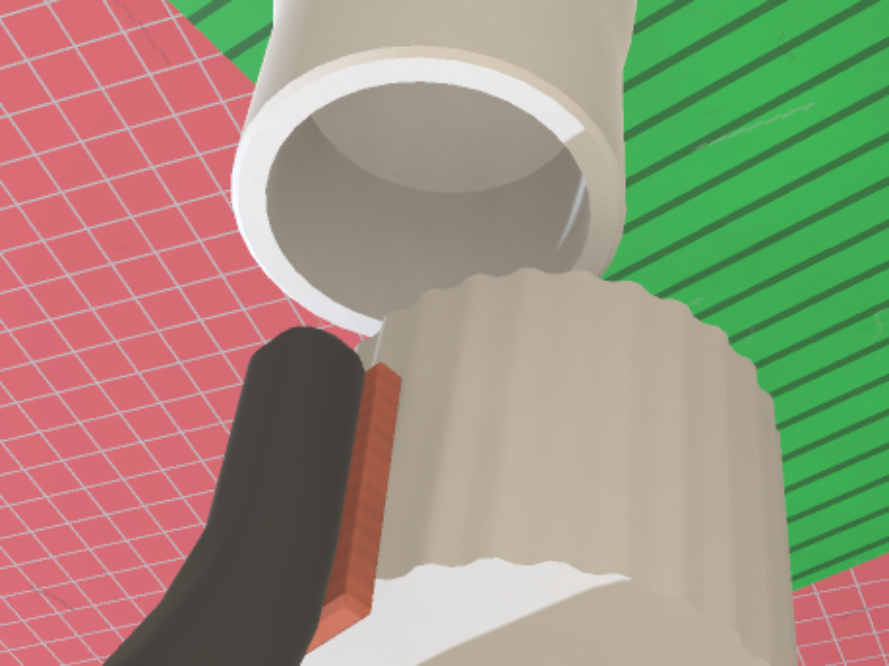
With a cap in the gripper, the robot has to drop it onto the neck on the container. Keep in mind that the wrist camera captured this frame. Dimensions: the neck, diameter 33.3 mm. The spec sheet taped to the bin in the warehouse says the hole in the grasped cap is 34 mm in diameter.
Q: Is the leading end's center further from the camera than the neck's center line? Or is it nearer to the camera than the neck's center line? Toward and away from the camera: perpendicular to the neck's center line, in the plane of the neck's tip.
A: further

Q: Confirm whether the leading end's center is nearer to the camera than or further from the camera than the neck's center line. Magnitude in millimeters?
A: further, 16 mm

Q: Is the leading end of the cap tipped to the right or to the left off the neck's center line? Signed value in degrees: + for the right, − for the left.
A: 3

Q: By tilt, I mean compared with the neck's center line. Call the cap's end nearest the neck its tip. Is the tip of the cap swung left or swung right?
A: It's swung right.

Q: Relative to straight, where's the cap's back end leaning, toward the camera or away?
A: It's leaning toward the camera.

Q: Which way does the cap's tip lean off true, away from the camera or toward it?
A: Away

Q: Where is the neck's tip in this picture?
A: (428, 212)

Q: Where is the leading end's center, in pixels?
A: (553, 444)

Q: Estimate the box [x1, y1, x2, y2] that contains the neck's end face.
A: [237, 58, 617, 346]

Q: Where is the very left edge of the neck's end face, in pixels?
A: (237, 199)

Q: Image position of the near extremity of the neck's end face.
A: (433, 58)

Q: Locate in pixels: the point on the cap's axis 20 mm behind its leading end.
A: (535, 640)

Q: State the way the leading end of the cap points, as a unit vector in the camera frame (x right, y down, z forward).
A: [0.06, -0.52, 0.85]

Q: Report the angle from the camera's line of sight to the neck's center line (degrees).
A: 41°

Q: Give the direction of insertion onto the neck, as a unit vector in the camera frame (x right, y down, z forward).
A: [0.01, -0.59, 0.81]

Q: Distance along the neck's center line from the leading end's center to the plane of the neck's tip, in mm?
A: 10 mm

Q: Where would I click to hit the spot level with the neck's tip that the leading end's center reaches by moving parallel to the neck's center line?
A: (555, 354)
